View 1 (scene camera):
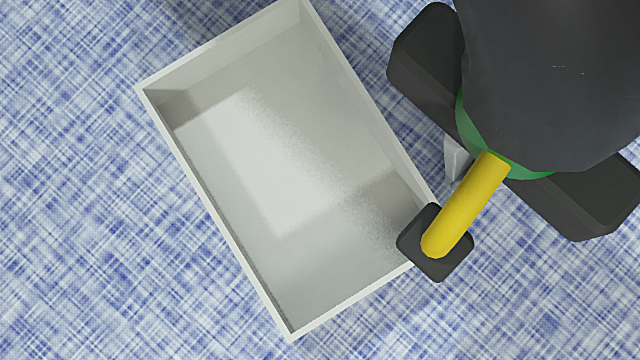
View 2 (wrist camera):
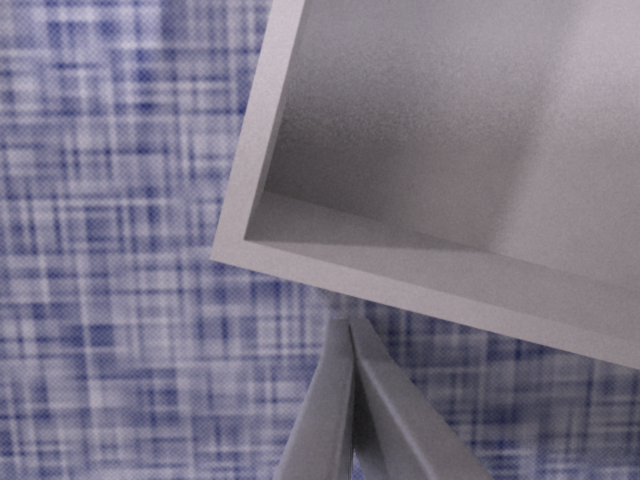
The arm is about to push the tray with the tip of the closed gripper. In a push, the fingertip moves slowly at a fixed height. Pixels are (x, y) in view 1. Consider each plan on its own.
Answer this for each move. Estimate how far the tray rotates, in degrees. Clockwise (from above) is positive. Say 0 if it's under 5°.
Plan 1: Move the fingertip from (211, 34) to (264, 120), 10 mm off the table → 0
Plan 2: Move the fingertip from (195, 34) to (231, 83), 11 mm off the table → 0
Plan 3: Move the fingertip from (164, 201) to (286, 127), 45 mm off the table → 25
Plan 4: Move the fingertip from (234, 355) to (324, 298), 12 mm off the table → -17
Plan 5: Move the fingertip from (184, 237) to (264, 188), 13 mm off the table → 0
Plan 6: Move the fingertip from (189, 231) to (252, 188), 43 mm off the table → 0
